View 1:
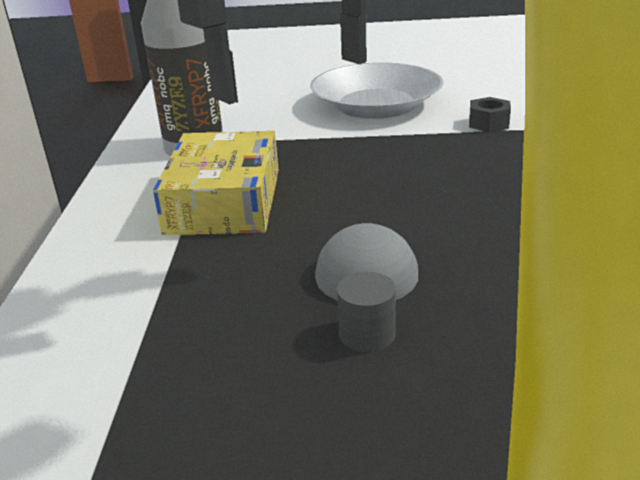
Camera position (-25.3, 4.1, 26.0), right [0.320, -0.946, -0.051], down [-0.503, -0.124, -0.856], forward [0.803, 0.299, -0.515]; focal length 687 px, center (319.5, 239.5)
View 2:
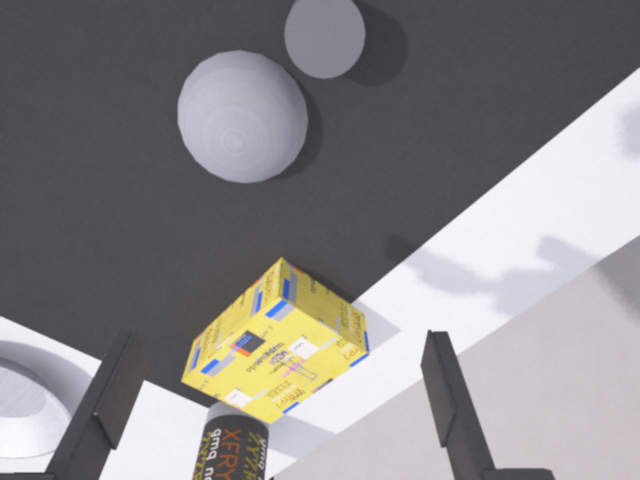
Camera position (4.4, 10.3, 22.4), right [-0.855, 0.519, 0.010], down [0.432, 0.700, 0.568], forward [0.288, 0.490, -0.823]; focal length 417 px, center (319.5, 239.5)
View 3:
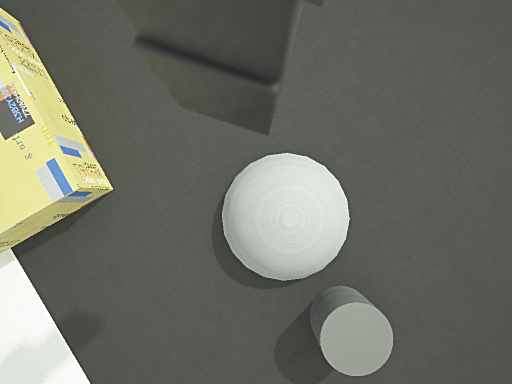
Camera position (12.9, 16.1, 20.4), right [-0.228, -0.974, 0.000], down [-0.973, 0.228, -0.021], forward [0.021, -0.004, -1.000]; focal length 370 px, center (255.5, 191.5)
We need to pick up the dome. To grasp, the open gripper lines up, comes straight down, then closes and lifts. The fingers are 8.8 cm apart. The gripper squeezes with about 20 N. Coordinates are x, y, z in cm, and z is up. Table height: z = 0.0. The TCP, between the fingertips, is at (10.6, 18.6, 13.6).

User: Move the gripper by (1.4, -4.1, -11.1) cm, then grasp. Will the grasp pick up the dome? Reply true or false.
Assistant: false

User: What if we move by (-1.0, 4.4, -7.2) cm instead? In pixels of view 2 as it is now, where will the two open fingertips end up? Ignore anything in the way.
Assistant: (270, 278) and (446, 278)

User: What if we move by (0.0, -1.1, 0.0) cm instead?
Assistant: (118, 328) and (409, 327)

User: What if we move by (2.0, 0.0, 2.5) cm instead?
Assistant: (61, 445) and (377, 442)

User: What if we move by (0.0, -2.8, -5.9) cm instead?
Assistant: (142, 192) and (363, 191)

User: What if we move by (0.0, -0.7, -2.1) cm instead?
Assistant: (150, 290) and (402, 289)

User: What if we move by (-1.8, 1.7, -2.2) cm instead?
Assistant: (233, 310) and (473, 309)

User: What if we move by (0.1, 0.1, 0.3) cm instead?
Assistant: (141, 359) and (424, 358)

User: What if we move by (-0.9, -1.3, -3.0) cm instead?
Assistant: (163, 252) and (413, 252)
